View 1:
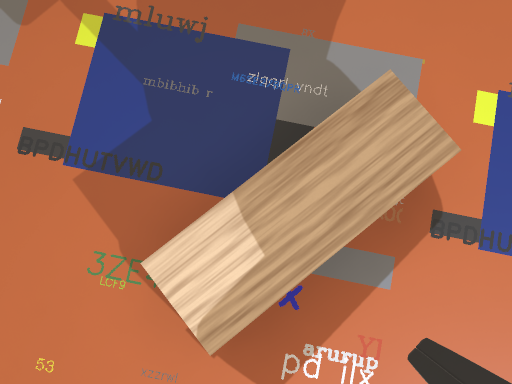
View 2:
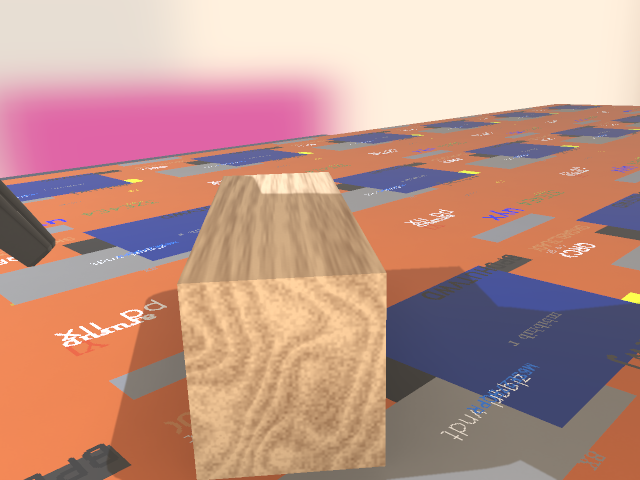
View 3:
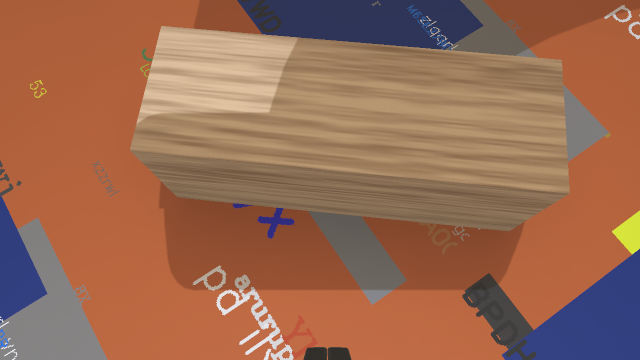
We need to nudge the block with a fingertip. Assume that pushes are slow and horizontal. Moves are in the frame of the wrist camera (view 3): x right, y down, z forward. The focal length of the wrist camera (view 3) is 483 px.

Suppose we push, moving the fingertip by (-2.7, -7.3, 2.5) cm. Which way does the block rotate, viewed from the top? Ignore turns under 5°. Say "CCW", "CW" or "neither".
CW
